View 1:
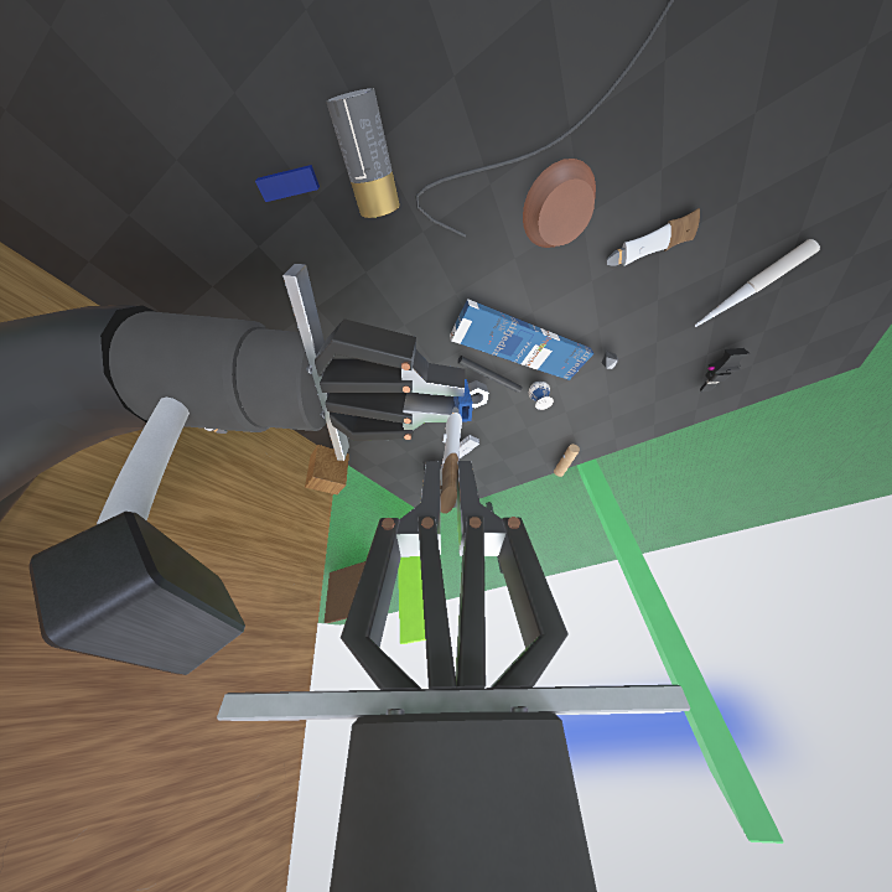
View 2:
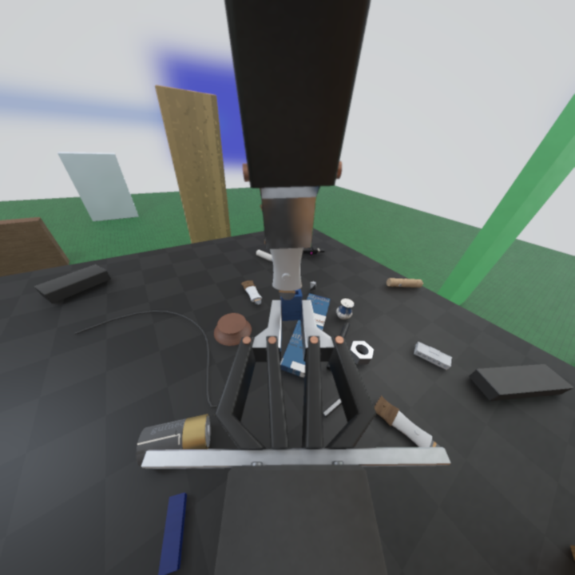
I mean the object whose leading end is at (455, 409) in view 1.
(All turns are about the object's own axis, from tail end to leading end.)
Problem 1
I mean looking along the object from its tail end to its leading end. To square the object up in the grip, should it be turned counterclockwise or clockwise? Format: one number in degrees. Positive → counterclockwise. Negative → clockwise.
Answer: +8
